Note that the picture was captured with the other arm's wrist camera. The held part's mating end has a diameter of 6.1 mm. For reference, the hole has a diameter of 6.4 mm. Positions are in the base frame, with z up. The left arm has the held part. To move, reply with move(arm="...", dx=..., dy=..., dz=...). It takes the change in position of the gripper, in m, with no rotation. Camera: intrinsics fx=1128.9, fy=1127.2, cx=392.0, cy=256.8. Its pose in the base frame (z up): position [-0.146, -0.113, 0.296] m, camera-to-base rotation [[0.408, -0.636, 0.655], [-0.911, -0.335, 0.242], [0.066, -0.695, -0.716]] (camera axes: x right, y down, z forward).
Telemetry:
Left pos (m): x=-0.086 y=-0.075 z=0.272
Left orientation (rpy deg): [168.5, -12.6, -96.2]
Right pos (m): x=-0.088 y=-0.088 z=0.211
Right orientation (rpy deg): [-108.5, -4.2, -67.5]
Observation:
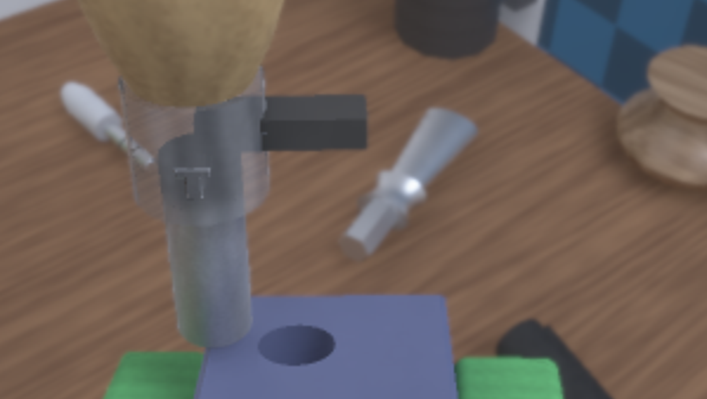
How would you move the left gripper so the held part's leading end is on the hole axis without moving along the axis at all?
move(arm="left", dx=0.002, dy=-0.006, dz=0.001)

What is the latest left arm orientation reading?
[168.5, -12.6, -96.2]
